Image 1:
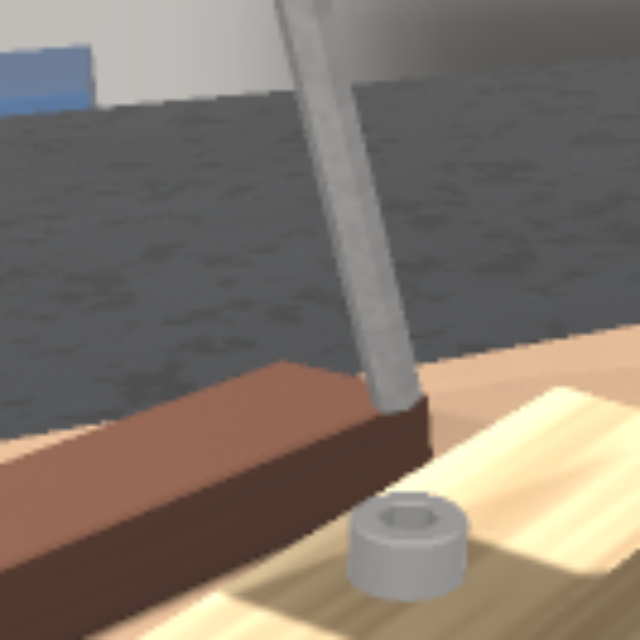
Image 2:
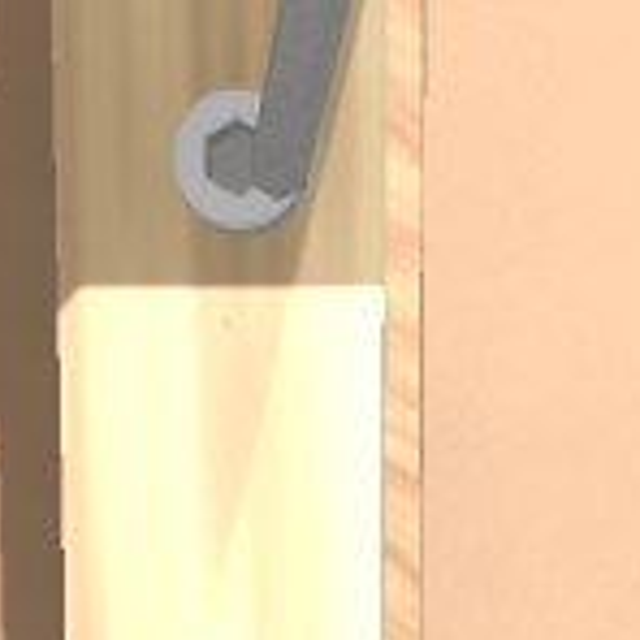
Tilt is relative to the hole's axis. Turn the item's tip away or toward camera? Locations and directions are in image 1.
toward
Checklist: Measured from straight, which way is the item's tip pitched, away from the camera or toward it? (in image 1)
The tip is pitched 8° away from the camera.
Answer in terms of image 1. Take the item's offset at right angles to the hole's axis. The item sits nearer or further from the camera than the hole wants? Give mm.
Further, 4 mm.
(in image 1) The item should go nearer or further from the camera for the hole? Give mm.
Nearer, 4 mm.
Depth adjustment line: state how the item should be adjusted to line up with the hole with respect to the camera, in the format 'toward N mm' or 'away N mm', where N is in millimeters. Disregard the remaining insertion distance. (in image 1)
toward 4 mm
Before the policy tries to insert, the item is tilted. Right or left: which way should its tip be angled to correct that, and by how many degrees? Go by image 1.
Left, 14 degrees
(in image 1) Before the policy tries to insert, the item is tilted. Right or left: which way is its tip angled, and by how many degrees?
Right, 14 degrees
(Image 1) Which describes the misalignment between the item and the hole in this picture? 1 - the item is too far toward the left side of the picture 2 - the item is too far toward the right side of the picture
1
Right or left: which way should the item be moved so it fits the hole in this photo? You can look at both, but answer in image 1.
right
